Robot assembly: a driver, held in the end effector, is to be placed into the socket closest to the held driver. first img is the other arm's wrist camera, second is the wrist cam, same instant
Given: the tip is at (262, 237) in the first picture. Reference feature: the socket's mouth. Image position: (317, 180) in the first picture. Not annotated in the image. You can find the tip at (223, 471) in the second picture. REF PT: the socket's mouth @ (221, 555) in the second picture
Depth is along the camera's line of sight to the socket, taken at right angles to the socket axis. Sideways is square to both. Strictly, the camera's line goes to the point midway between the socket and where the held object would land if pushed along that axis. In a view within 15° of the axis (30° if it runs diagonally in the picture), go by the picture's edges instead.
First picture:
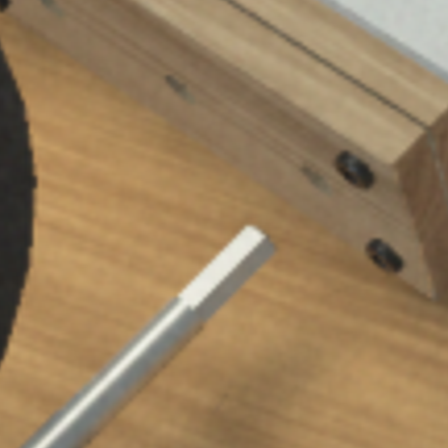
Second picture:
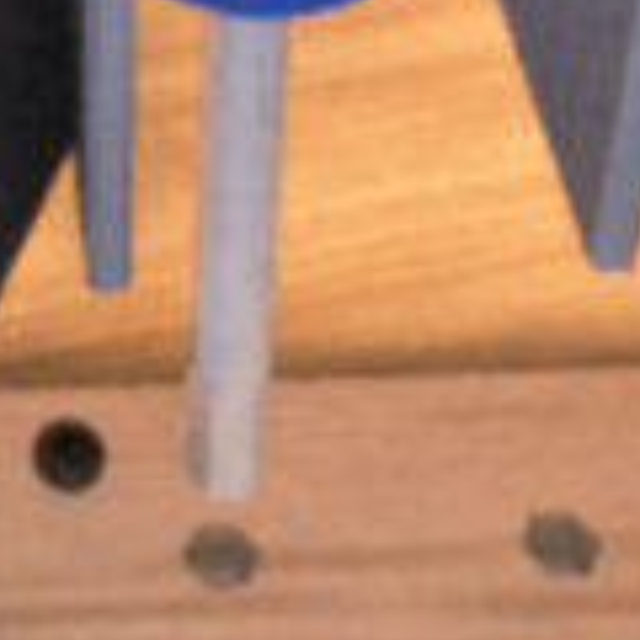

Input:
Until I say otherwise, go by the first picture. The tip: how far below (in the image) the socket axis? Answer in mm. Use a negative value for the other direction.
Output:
0.2
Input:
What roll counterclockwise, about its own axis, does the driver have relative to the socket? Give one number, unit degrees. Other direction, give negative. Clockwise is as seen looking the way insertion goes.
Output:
0.0
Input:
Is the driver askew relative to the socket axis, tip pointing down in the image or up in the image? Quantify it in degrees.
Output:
0.0 deg
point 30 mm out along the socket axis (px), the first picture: (94, 403)
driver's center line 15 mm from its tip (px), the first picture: (151, 349)
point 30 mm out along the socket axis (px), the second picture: (241, 210)
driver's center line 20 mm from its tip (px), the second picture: (236, 235)
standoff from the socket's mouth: 8.0 mm
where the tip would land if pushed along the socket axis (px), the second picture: (218, 554)
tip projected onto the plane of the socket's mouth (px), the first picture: (318, 181)
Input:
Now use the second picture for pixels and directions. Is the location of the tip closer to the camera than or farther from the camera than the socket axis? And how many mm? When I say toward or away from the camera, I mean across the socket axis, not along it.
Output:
0.0 mm
